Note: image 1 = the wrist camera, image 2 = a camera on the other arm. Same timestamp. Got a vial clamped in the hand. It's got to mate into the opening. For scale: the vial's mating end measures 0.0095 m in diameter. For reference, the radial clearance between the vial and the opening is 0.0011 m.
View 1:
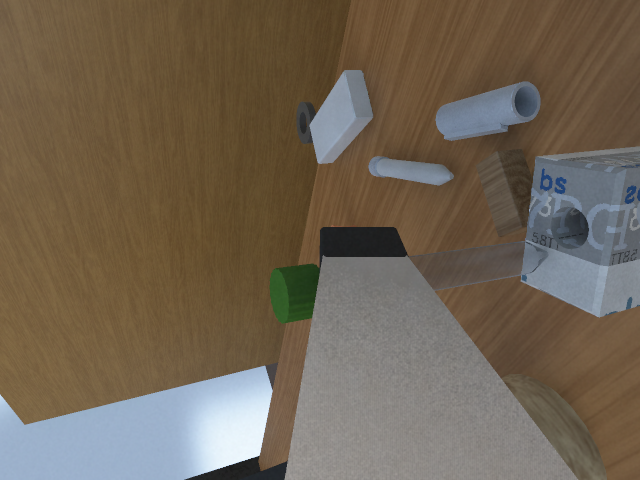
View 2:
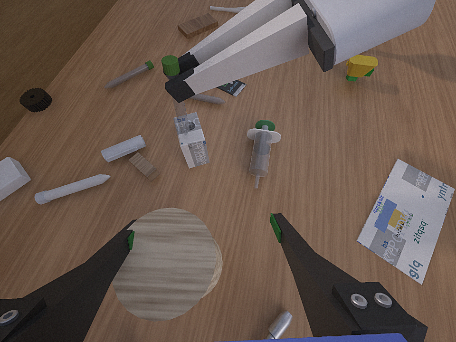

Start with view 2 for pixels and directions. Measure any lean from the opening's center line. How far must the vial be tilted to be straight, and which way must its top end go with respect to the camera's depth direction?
4 degrees, top end toward the camera
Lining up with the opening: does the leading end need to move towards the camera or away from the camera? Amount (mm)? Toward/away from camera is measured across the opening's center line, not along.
away, 10 mm
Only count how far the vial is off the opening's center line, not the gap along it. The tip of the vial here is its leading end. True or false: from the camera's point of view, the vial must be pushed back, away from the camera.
True
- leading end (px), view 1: (544, 254)
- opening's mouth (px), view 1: (568, 228)
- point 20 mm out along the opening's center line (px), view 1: (512, 238)
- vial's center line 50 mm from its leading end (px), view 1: (405, 276)
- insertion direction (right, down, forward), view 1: [0.93, -0.14, 0.35]
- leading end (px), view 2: (185, 134)
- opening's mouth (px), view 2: (189, 126)
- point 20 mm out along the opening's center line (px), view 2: (186, 113)
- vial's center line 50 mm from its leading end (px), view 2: (177, 96)
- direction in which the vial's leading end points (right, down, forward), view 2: [-0.03, 0.50, 0.86]
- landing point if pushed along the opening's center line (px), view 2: (186, 134)
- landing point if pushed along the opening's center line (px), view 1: (545, 254)
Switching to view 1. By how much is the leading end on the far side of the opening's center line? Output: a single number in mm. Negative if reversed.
10
